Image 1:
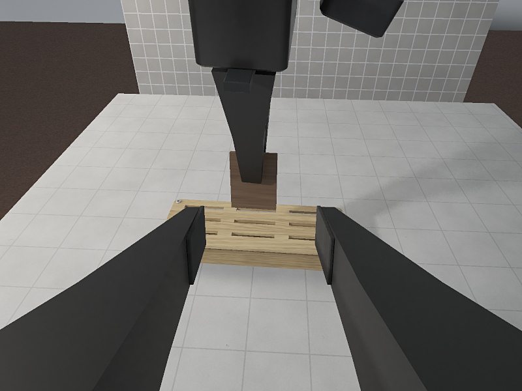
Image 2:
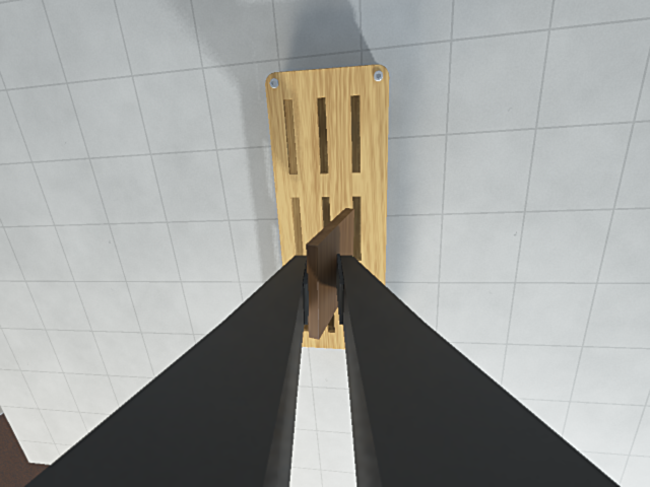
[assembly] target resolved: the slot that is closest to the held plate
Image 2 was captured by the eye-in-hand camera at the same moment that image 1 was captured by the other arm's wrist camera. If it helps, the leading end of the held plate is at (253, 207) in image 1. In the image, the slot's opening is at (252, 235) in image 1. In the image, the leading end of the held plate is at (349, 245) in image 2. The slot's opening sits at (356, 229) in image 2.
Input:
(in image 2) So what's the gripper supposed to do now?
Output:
Tilt the held plate's rear end 10° right and 3° towards the camera, pivoting on its leading end. Twist it 3° counterclockwise, as seen from its rear end. Shift the held plate 2.3 mm right and 0.5 mm away from the camera. Then slide it straight in.
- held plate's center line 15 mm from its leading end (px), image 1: (253, 192)
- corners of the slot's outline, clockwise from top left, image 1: (231, 232), (274, 234), (274, 238), (231, 235)
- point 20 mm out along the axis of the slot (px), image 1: (252, 219)
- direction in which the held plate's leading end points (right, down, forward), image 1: [0.00, 0.89, 0.45]
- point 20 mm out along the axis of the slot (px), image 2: (354, 240)
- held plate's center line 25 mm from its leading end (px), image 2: (334, 265)
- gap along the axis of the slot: 31.6 mm
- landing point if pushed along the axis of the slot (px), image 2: (353, 227)
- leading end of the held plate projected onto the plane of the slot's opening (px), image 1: (254, 233)
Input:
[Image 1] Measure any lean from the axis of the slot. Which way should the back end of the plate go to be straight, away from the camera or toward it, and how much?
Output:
Toward the camera, 11 degrees.
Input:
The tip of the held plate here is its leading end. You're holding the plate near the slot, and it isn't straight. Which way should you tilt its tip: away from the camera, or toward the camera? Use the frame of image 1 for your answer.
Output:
away
